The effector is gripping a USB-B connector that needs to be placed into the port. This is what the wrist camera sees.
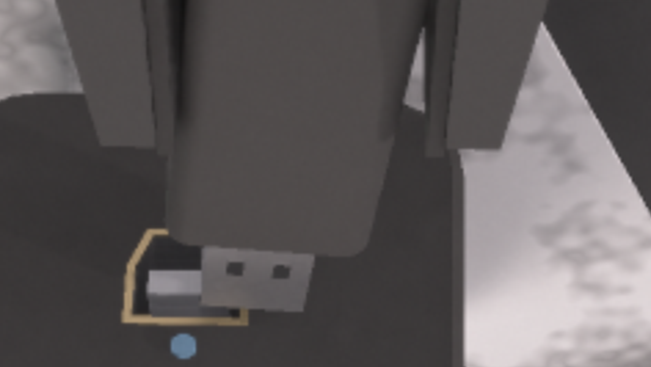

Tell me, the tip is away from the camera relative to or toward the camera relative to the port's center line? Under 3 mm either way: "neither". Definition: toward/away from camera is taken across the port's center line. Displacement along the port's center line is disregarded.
neither

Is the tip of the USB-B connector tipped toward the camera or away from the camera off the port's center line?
away

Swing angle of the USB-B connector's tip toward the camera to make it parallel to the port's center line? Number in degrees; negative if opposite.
3

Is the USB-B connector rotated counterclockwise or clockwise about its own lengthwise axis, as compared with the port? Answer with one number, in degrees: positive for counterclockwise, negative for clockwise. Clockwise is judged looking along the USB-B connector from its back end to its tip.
1
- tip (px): (252, 270)
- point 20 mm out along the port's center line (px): (172, 111)
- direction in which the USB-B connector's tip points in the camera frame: [-0.10, 0.41, 0.91]
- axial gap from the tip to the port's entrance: 1 mm
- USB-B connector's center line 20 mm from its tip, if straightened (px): (244, 104)
